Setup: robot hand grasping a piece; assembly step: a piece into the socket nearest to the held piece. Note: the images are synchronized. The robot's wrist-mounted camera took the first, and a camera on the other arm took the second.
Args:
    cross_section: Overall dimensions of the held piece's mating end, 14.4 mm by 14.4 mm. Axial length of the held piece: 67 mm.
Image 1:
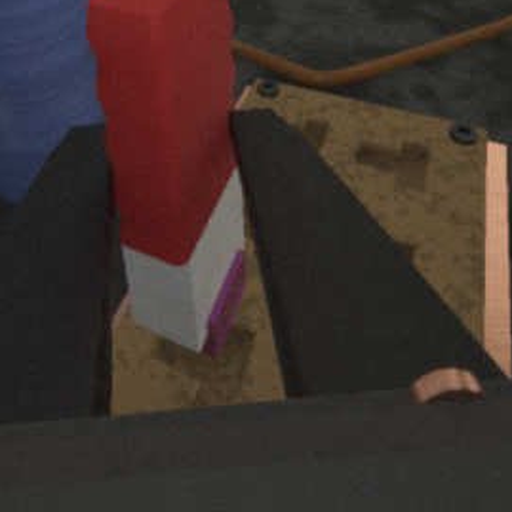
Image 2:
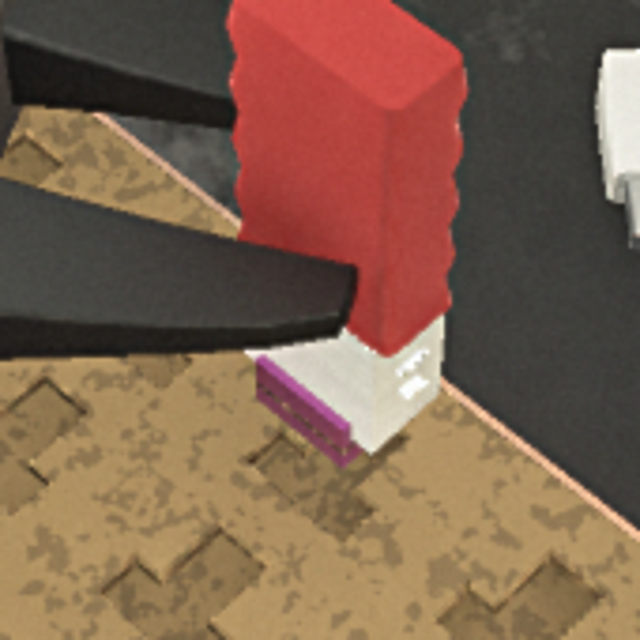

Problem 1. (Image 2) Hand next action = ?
It's lined up and straight, so slide it straight in.
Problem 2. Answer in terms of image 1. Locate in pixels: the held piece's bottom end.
[194, 305]
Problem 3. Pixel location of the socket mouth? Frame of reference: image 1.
[199, 353]
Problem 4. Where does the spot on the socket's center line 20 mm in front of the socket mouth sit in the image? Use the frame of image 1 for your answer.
[192, 279]
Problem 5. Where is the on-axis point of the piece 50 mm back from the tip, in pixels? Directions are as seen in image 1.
[171, 75]
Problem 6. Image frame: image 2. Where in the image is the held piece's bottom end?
[340, 400]
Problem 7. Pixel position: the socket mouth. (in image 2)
[339, 458]
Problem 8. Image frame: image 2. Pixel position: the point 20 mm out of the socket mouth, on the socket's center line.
[340, 370]
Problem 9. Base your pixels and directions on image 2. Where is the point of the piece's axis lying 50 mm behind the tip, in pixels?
[345, 136]
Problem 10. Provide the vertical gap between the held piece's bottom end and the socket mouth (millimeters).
13 mm
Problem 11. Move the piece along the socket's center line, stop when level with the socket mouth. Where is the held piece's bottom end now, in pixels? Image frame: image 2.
[339, 458]
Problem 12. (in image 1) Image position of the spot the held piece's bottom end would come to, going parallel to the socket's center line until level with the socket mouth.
[199, 353]
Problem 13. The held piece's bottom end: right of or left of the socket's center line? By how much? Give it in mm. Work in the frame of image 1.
0 mm
